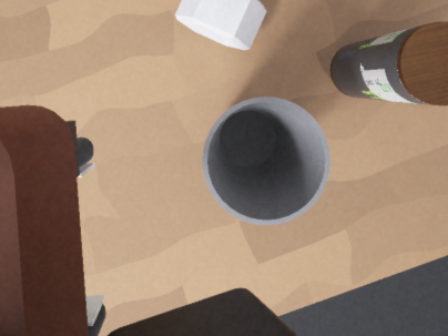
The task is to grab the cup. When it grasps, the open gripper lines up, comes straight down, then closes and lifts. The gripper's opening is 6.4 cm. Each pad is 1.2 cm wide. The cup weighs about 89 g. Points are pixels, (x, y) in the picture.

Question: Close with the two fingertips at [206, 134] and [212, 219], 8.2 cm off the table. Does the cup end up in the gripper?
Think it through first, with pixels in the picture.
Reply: Way in: a finger hits the cup at [211, 130].
Answer: No
